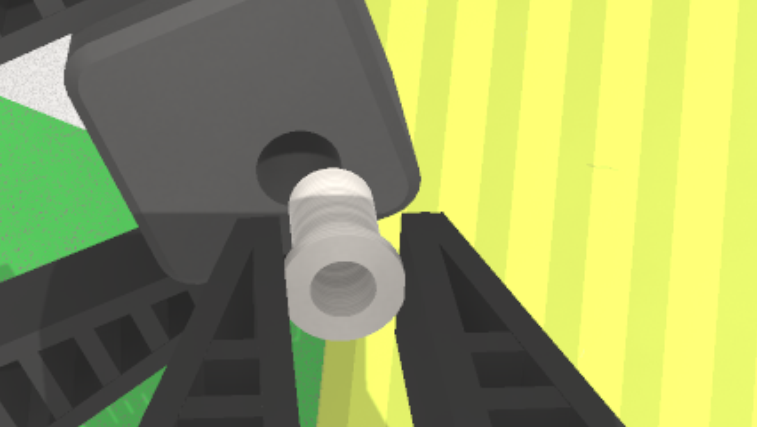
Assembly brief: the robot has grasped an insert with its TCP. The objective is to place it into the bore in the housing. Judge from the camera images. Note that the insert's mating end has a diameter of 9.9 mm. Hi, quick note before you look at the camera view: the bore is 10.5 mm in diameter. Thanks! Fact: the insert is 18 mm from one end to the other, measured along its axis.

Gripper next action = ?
Shift the insert 3.2 mm left and 0.5 mm toward the camera. Then push it straight in.
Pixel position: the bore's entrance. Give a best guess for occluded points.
(298, 169)
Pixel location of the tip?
(330, 205)
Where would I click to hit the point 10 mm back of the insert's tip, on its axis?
(337, 250)
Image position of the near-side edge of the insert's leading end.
(326, 168)
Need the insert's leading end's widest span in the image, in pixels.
85 px
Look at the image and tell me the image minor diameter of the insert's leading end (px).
73 px
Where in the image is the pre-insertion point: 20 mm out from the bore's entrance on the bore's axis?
(309, 256)
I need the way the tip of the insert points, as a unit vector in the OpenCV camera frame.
[-0.02, -0.55, 0.83]
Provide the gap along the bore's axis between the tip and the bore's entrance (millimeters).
8.9 mm
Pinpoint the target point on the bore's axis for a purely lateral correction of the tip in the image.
(303, 205)
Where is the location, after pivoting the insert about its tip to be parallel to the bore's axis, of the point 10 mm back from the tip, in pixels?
(338, 250)
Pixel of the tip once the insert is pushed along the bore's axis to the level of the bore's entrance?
(325, 169)
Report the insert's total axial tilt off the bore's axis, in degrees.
0 deg
